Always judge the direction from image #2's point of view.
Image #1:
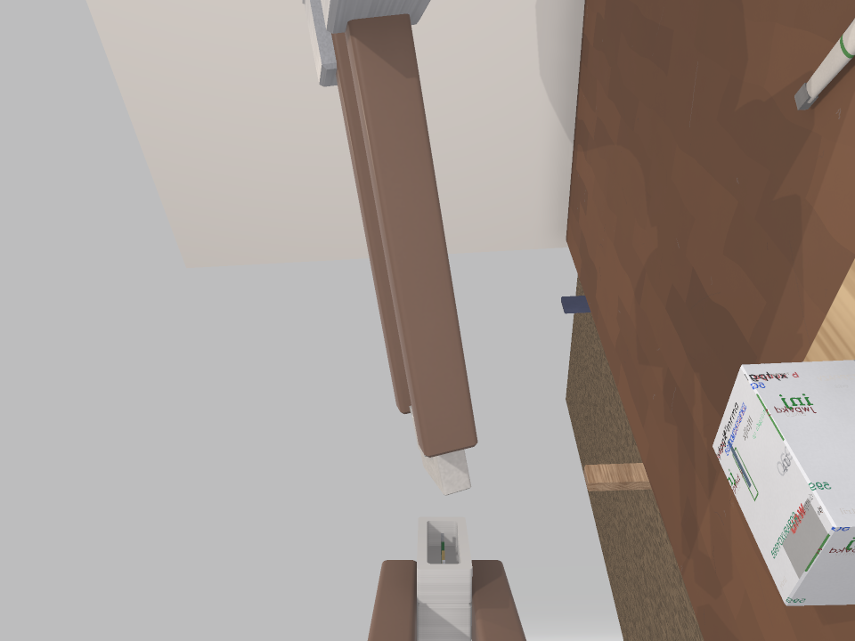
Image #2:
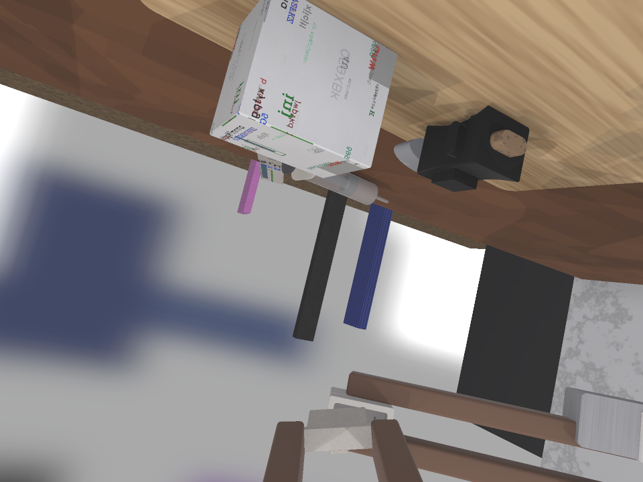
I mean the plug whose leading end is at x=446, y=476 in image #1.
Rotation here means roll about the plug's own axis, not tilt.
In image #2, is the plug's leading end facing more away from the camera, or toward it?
away
